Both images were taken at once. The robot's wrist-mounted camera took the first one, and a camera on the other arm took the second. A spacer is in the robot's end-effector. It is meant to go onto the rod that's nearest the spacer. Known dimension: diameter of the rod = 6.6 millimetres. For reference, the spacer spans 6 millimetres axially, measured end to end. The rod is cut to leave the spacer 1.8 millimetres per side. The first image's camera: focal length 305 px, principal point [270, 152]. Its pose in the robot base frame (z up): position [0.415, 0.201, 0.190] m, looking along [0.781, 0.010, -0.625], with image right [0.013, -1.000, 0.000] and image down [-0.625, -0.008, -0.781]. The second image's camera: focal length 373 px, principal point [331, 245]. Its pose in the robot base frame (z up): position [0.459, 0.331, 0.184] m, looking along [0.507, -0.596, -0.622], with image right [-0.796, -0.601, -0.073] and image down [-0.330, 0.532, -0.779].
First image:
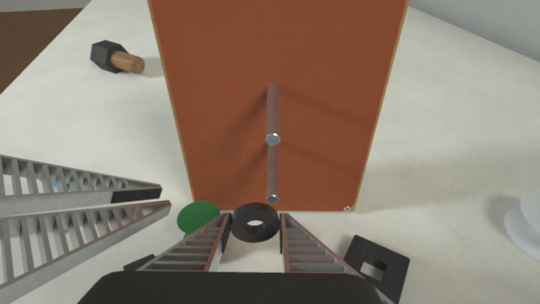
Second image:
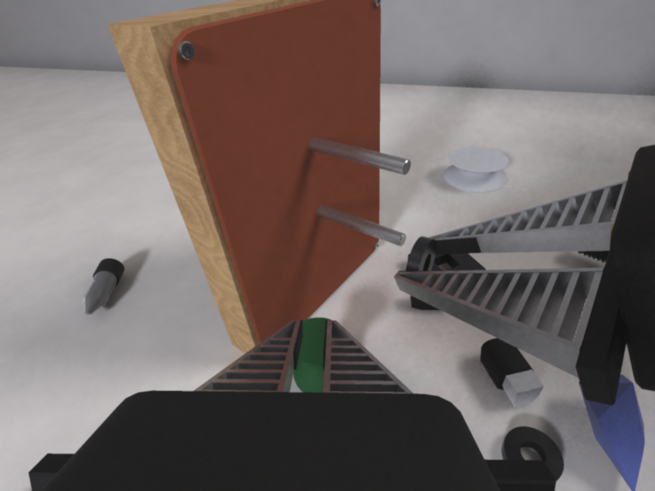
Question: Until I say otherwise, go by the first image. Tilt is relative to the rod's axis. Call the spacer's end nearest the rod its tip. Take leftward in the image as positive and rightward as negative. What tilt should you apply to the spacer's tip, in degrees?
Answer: -5°
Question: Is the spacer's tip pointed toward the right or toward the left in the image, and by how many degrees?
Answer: Toward the left, 5°
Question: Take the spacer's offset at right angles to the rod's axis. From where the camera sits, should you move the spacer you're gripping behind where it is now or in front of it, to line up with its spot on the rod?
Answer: In front
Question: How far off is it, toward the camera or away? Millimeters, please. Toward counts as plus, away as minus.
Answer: -2.2 mm
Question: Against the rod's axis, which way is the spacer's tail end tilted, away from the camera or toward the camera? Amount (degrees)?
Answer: Toward, 2 degrees
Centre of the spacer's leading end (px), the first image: [254, 218]
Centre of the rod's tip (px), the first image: [272, 200]
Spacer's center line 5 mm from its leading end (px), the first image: [255, 226]
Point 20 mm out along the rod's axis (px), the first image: [272, 231]
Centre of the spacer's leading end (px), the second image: [415, 261]
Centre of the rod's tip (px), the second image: [403, 240]
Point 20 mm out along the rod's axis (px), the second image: [442, 254]
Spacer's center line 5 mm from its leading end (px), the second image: [425, 264]
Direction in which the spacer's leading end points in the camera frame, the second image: [-0.85, -0.26, 0.47]
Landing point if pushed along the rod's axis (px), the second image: [394, 253]
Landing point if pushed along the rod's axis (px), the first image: [255, 202]
